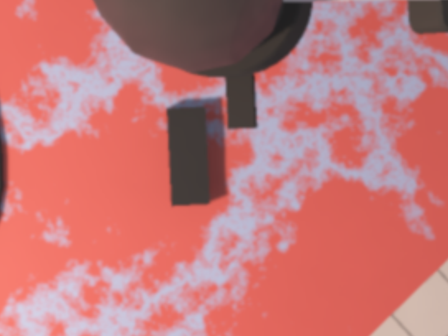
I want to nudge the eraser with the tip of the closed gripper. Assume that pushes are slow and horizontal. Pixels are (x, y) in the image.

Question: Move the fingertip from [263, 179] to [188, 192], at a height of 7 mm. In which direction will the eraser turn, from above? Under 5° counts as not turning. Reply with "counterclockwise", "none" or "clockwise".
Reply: clockwise
